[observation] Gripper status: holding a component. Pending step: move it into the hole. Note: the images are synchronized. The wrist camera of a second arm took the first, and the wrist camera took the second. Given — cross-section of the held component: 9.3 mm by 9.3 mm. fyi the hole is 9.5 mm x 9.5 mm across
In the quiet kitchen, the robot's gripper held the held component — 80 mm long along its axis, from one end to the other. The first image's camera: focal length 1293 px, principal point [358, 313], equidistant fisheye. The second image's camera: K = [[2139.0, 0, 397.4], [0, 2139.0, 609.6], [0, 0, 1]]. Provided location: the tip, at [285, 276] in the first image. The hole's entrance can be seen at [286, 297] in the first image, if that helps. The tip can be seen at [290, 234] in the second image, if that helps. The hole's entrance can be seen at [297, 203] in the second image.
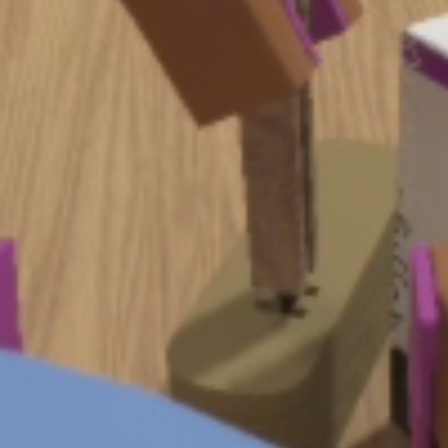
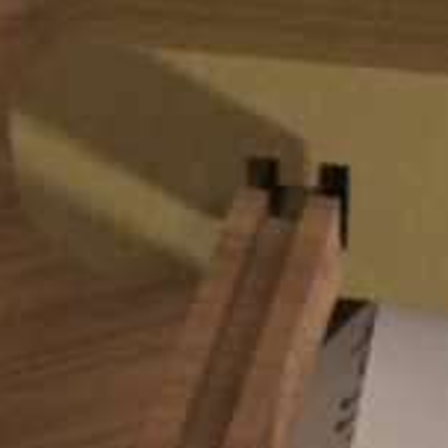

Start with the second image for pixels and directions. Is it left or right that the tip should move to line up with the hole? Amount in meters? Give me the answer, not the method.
0.000 m
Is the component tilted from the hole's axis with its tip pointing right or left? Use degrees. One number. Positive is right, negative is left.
3
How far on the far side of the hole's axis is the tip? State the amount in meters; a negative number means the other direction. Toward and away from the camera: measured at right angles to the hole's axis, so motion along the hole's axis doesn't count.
0.000
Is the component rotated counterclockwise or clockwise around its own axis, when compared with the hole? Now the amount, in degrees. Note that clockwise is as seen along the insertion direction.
1° counterclockwise
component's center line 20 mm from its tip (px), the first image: [280, 182]
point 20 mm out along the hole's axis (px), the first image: [283, 203]
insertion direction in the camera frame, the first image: [-0.01, 0.79, 0.62]
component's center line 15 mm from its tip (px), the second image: [254, 337]
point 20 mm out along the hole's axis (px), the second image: [264, 341]
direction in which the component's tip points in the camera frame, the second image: [0.17, -0.71, 0.68]
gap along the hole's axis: 0.005 m
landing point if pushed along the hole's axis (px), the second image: [297, 203]
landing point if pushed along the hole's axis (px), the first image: [286, 297]
